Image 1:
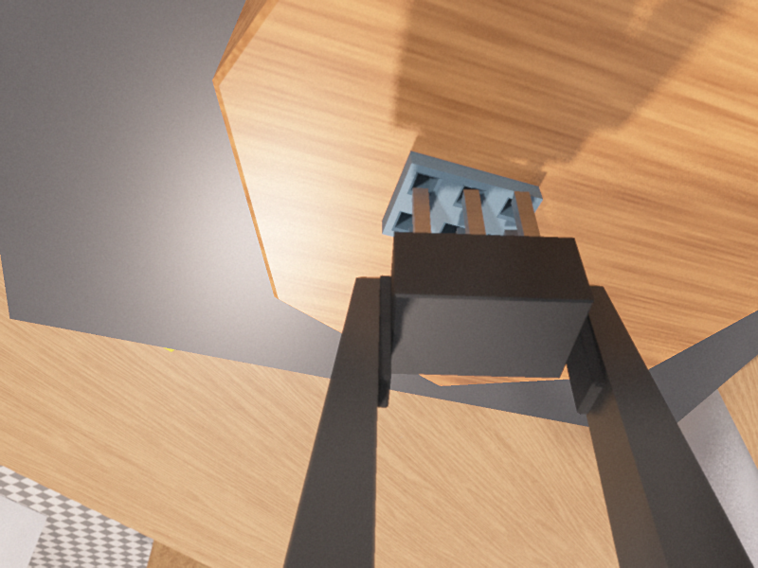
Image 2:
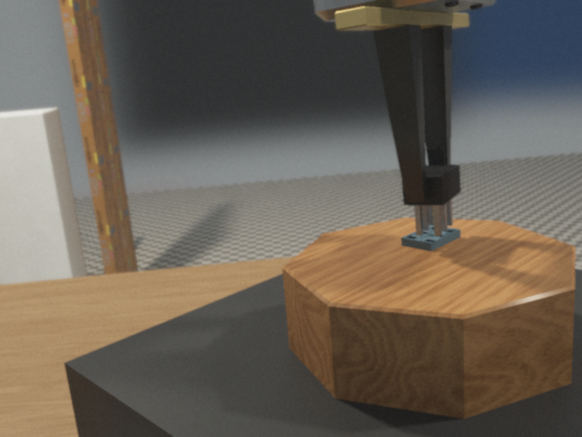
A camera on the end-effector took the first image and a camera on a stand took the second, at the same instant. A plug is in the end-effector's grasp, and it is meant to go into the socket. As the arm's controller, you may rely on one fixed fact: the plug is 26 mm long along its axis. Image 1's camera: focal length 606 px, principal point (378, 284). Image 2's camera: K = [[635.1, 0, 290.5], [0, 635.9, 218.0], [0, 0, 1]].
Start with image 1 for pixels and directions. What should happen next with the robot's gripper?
Swing the plug's back end 2° toward the viewer, pivoting on its leading end. Turn it 16° clockwise, as seen from its back end. Move the plug 0.0010 m to the left and 0.0017 m away from the viewer. Then guide it straight in.
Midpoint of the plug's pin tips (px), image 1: (466, 215)
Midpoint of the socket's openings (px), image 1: (460, 217)
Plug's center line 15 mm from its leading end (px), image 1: (475, 281)
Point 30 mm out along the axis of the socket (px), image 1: (484, 355)
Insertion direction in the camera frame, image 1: [-0.01, -0.69, 0.72]
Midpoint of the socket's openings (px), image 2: (431, 233)
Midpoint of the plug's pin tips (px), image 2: (435, 229)
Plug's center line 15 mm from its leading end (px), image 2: (432, 196)
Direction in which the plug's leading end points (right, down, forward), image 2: [0.11, 0.97, 0.23]
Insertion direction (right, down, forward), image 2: [0.08, 0.96, 0.26]
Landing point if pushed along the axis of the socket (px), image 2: (435, 234)
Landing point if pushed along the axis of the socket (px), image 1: (465, 207)

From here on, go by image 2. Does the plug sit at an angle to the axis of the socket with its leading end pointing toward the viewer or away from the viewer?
Toward
